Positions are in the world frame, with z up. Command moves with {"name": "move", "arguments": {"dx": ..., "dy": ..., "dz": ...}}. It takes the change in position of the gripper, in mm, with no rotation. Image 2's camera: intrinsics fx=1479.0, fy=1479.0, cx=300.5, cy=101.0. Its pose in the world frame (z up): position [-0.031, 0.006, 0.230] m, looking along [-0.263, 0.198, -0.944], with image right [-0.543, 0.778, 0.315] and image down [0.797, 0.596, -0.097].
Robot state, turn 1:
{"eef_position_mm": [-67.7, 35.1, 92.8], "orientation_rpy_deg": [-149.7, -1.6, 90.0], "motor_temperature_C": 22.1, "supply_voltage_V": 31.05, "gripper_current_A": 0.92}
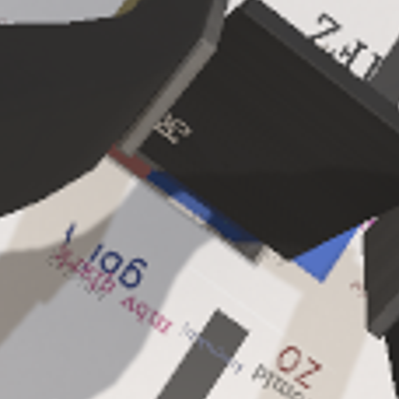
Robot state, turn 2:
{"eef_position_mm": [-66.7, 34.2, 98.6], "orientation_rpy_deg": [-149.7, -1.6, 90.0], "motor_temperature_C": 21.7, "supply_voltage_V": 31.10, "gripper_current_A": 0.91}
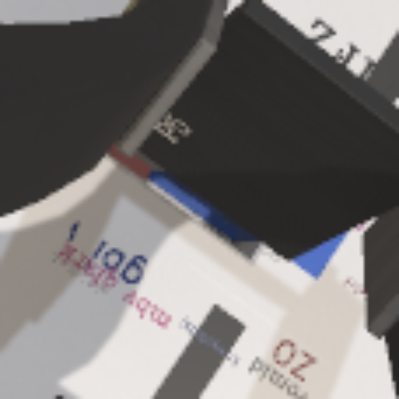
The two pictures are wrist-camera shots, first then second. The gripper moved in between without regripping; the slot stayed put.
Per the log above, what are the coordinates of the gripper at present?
[-66.7, 34.2, 98.6]
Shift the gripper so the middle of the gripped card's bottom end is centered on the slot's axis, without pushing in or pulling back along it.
{"name": "move", "arguments": {"dx": -0.6, "dy": -1.8, "dz": 0.0}}
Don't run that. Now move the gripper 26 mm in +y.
{"name": "move", "arguments": {"dx": 0.0, "dy": 26.0, "dz": 0.0}}
